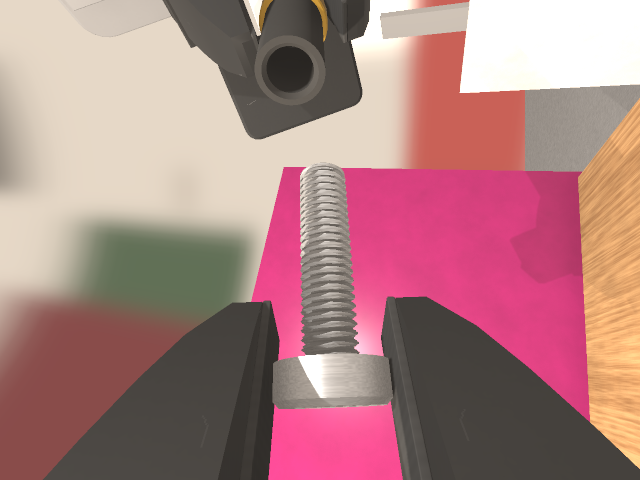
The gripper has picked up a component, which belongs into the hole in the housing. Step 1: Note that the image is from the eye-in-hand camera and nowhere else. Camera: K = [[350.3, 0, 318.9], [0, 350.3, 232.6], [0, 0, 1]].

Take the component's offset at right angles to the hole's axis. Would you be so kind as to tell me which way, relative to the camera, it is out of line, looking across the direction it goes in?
Away from the camera

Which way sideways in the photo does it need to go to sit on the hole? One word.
left

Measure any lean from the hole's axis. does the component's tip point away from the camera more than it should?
no

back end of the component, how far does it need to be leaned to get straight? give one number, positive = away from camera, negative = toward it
-12°

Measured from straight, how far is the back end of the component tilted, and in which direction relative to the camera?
12°, away from the camera
